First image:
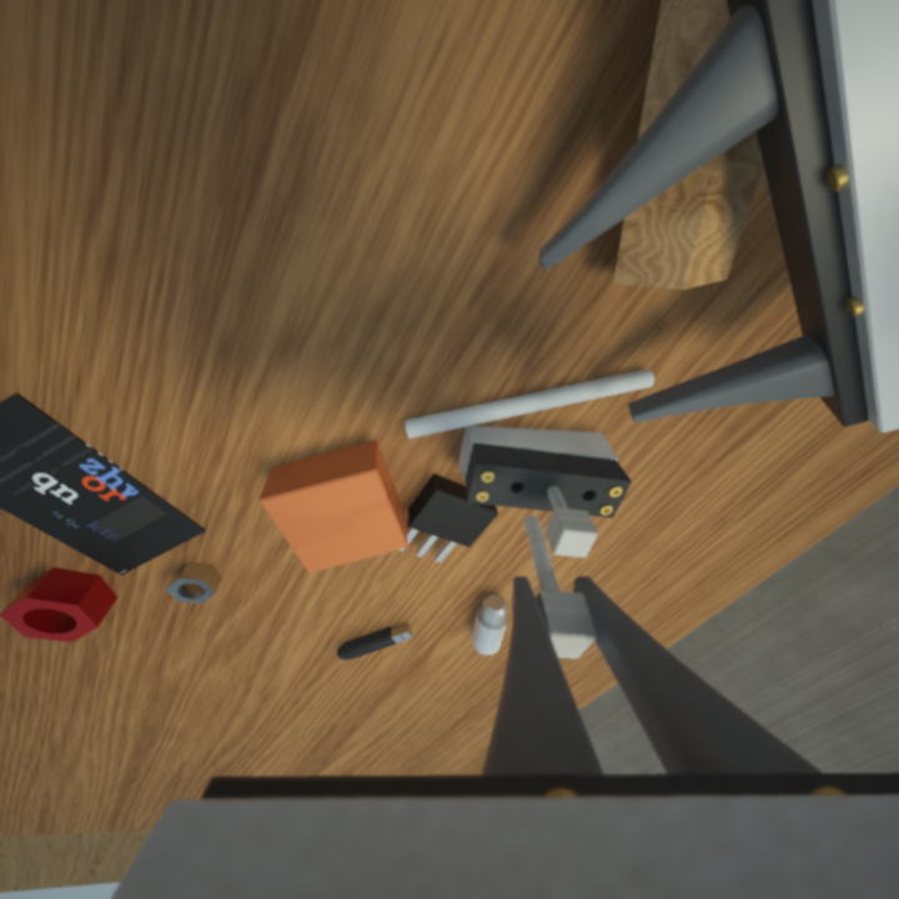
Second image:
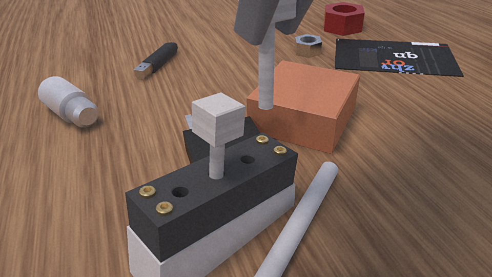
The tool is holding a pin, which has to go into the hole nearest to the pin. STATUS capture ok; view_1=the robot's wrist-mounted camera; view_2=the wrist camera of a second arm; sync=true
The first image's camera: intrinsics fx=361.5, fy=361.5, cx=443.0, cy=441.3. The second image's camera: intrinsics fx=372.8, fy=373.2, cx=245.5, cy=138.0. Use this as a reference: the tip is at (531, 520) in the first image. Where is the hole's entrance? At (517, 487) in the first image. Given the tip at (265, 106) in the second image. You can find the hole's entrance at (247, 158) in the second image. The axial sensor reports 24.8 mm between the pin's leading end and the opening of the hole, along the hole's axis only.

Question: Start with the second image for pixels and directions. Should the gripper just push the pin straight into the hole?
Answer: No. Tilt the pin's rear end 5 degrees right and 3 degrees towards the camera, pivoting on its tip. Move the pin 4.8 mm left and 3.1 mm away from the camera. Then push it straight in.
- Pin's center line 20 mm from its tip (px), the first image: (545, 572)
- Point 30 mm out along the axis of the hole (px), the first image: (532, 543)
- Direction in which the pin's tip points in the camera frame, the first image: [-0.02, -0.61, 0.80]
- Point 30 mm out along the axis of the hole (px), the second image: (253, 87)
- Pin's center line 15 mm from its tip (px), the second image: (266, 64)
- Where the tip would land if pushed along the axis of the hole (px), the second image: (259, 164)
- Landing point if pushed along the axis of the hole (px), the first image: (518, 476)
